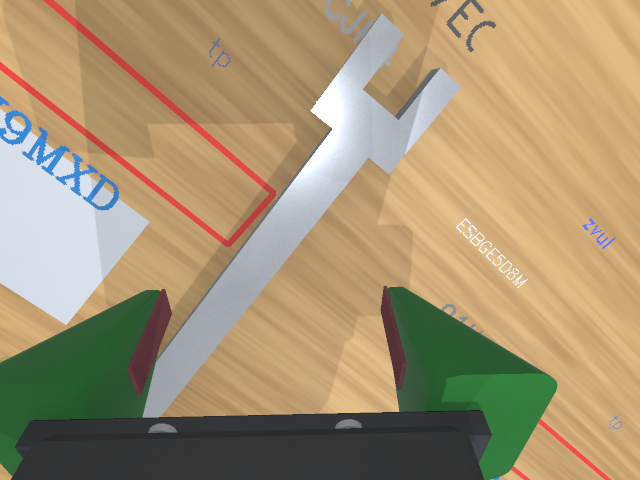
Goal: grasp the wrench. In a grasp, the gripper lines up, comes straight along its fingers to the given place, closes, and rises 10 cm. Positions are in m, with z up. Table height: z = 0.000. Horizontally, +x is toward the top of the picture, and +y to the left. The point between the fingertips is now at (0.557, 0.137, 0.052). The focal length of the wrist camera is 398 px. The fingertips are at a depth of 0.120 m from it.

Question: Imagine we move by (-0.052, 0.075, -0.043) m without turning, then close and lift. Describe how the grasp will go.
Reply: A finger hits the wrench on the way in.

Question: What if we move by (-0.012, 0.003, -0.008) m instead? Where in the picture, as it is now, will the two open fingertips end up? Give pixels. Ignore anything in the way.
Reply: (171, 321) and (365, 317)

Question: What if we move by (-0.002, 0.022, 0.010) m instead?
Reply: (77, 326) and (310, 322)

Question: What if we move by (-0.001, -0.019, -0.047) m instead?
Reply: (253, 247) and (408, 246)
